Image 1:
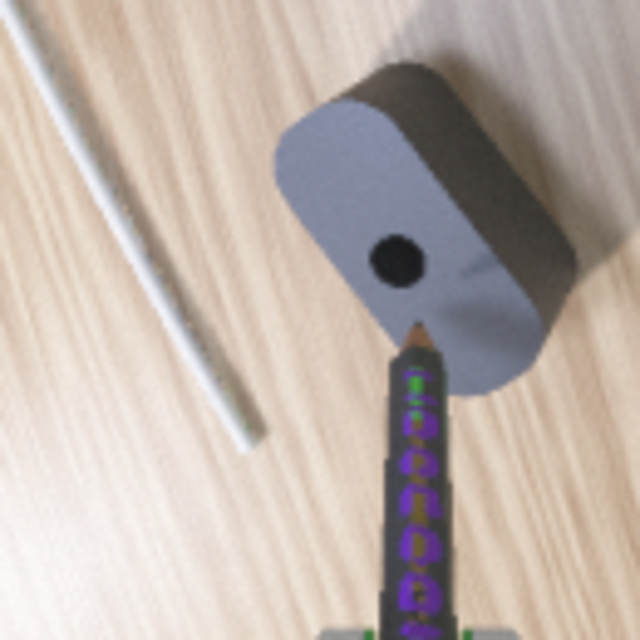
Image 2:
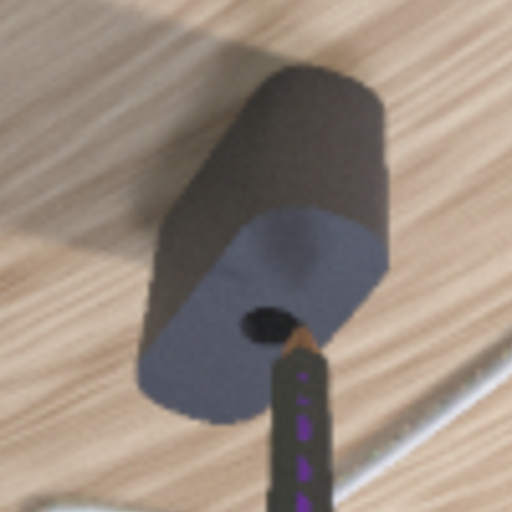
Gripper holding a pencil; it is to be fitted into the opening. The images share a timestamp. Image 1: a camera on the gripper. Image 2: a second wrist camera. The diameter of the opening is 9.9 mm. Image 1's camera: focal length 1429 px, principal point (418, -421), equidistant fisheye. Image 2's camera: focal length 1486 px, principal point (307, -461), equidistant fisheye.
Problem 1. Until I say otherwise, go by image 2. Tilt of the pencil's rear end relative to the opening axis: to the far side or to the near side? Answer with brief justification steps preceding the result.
If it were straight, the pencil would be seen about 47° from end-on
It's seen about 30° from end-on
Its rear end leans 47 - 30 = 17° to the near side, so its leading end points to the far side
So: Near side
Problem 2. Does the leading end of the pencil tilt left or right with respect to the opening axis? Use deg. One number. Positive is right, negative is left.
-1
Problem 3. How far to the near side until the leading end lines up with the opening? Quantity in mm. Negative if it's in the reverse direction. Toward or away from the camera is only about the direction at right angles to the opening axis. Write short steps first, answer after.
Image 2: leading end at (302, 322), opening at (269, 327)
Image 1: leading end at (418, 321), opening at (398, 261)
Let g be the gap along the axis, d the offset away from image 2's camera, and s the offset to the right in image 2
s ≈ 5.1 mm
In image 2 it looks -1.1 mm out along the axis: 0.74 g + 0.67 d - 0.01 s = -1.1
In image 1 it looks 9.2 mm across the axis (right is positive): -0.98 d + 0.2 s = 9.2
Solving: g = 6.1 mm, d = -8.3 mm
So: -8.3
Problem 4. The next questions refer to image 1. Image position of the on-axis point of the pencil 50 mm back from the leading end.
(418, 498)
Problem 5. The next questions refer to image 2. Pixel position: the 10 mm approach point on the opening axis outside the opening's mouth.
(266, 371)
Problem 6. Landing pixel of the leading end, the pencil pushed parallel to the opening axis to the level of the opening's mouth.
(303, 295)
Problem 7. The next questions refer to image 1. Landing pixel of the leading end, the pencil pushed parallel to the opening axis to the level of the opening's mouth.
(428, 309)
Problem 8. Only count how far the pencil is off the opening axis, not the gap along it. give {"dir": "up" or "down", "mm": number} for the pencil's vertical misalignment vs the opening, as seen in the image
{"dir": "down", "mm": 8.3}
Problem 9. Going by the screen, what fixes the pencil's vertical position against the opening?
Bring it higher
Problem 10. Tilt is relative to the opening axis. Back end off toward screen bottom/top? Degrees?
Toward screen bottom, 9°
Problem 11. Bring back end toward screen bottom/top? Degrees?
Toward screen top, 9°
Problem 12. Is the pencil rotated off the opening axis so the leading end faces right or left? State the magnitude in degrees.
Left, 15°
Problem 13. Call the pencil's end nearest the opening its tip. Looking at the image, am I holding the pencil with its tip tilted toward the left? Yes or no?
Yes
